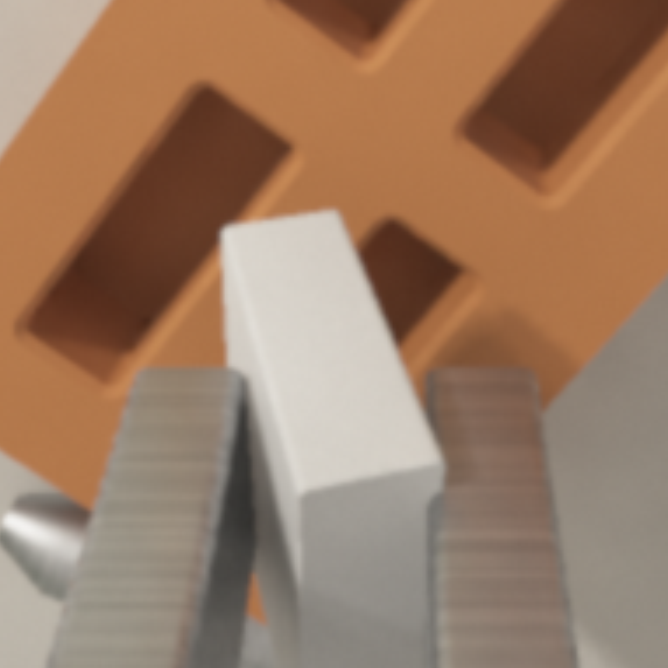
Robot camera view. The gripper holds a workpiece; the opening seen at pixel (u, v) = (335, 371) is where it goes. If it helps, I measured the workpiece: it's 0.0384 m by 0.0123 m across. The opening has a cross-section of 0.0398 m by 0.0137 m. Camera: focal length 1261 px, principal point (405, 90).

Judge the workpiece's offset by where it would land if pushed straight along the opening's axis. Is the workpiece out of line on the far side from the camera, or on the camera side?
On the camera side, 7.8 mm.
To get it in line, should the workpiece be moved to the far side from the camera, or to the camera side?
To the far side from the camera, 7.8 mm.
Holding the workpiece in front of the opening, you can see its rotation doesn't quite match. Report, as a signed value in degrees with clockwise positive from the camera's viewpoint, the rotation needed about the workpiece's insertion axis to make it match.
+37 degrees
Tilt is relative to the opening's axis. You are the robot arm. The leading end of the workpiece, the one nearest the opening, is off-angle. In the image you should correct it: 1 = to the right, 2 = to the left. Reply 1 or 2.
1
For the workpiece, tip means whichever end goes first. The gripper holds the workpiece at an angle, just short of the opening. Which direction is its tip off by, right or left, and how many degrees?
Left, 22 degrees
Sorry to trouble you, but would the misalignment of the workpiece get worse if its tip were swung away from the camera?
No
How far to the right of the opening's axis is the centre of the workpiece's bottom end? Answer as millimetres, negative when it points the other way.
-6.2
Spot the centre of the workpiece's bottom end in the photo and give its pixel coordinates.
(283, 356)
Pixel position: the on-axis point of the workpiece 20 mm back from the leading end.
(327, 498)
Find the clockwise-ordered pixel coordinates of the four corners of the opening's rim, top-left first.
(388, 219), (481, 286), (285, 513), (196, 453)
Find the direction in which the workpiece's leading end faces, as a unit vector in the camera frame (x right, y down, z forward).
[-0.29, -0.51, 0.81]
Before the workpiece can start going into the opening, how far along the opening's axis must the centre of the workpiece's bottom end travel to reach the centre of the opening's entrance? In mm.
13.4 mm
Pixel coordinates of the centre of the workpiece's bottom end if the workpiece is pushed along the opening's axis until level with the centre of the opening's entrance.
(298, 303)
